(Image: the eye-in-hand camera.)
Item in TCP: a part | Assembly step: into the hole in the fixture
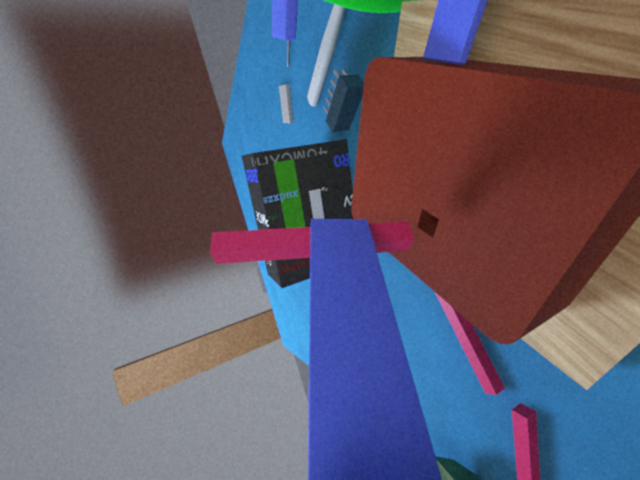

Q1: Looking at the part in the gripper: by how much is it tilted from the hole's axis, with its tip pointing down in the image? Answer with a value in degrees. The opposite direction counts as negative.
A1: 15

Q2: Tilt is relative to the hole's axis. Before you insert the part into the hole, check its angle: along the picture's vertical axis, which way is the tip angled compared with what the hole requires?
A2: Down

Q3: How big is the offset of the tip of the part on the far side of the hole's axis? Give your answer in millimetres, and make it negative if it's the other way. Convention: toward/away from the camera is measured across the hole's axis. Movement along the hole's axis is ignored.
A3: -2.5

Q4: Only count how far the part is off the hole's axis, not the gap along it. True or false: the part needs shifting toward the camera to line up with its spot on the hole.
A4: False

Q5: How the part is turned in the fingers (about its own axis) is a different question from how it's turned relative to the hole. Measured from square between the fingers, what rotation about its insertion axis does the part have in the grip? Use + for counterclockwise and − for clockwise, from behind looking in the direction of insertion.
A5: -21°

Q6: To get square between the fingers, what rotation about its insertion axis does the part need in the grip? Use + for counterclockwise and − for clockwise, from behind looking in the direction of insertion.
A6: 21°

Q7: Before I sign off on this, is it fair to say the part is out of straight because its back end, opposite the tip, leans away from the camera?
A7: Yes

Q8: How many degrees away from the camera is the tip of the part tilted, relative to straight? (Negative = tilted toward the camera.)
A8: -16°

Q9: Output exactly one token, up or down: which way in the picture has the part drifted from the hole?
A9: down

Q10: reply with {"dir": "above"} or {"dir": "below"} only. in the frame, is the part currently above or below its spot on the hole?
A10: {"dir": "below"}

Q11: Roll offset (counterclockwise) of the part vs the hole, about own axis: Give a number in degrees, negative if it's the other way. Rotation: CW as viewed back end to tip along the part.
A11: -20

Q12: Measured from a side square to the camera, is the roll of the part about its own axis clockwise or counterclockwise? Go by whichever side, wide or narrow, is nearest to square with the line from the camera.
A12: counterclockwise

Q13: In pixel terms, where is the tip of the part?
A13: [408, 236]

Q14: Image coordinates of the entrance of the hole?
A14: [427, 223]

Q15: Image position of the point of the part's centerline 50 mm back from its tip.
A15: [282, 244]

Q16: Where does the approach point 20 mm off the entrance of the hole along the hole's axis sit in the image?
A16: [391, 235]

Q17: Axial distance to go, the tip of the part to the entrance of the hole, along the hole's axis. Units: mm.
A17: 14.3 mm

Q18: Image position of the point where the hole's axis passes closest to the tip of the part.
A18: [402, 231]

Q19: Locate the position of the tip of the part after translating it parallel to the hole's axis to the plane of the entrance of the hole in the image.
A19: [433, 227]
